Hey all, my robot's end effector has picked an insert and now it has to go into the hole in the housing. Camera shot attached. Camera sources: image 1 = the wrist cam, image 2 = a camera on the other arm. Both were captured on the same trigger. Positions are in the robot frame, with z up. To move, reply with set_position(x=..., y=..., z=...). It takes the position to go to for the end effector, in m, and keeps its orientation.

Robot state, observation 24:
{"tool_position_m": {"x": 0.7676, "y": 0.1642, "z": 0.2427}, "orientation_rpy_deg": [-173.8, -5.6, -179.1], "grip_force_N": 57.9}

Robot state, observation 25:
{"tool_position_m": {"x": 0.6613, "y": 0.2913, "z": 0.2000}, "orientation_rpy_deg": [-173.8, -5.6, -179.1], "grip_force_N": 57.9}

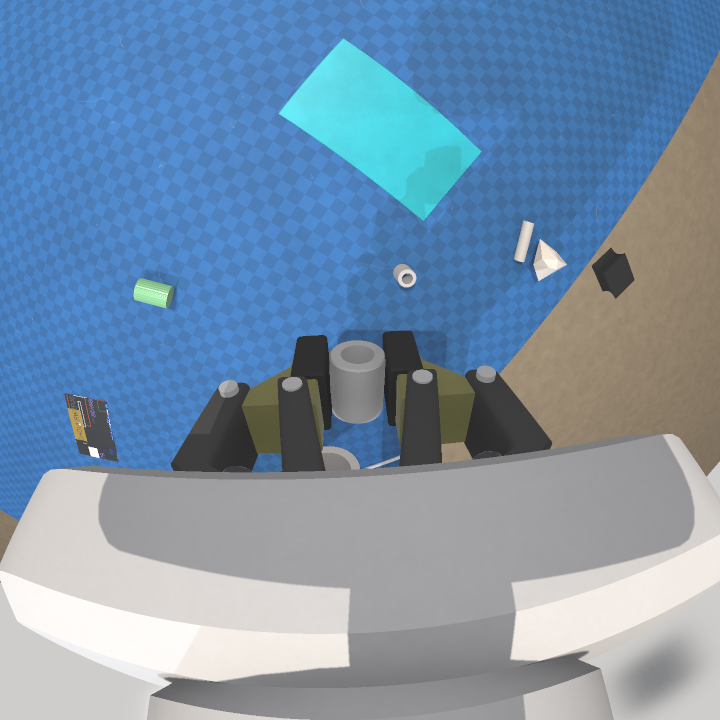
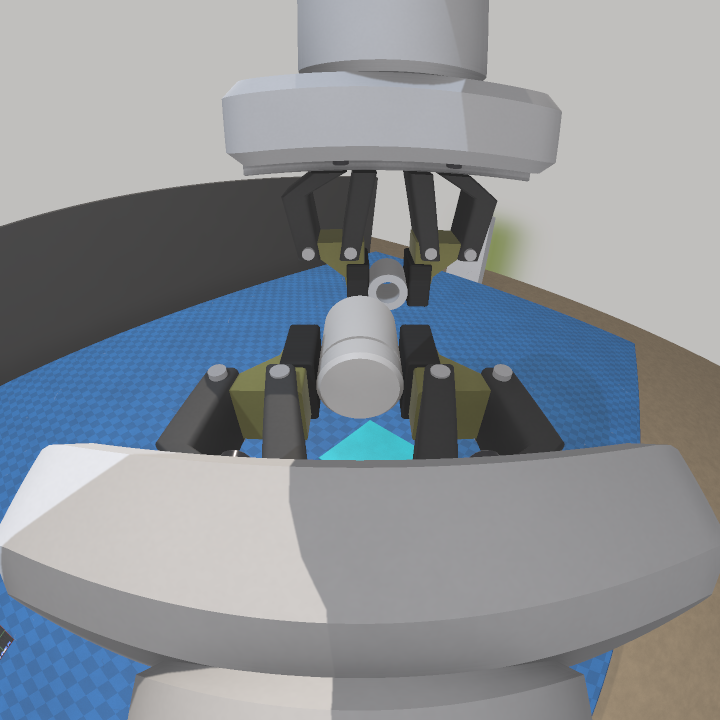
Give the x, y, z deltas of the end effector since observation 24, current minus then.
{"x": -0.1063, "y": 0.1271, "z": -0.0427}
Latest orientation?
[-173.8, -5.6, -179.1]
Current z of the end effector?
0.2000
